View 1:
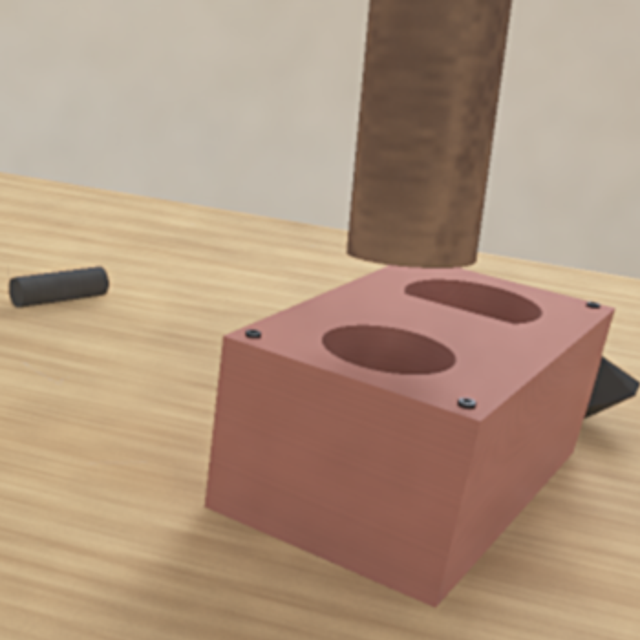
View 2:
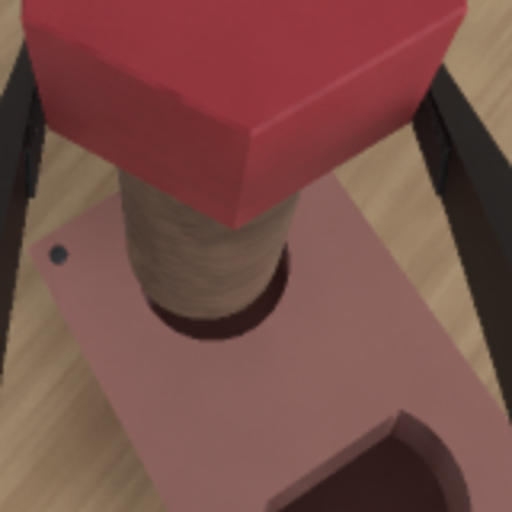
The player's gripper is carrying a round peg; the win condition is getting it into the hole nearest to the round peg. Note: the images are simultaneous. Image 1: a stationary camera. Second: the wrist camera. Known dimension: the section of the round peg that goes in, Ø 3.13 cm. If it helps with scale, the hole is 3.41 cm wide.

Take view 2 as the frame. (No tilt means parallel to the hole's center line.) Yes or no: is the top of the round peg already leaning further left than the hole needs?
no
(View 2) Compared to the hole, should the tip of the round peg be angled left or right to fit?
Right.
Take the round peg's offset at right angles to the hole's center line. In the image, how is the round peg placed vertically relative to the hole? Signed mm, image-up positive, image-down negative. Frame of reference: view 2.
-1.4 mm
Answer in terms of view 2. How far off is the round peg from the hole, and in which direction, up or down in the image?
1.4 mm down
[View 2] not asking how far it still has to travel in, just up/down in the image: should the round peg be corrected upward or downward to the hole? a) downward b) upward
b
